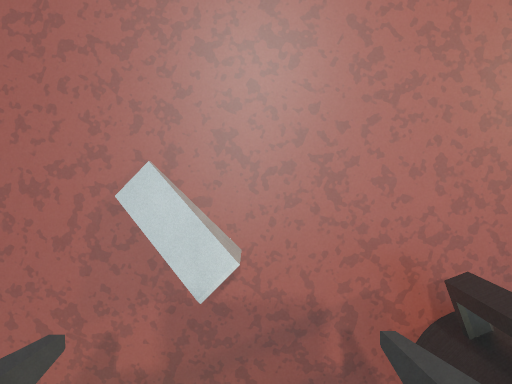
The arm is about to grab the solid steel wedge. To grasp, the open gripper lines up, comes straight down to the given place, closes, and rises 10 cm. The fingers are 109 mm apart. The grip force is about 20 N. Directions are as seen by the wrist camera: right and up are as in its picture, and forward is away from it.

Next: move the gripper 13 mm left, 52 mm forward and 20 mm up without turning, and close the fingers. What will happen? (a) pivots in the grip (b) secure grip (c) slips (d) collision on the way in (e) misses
b
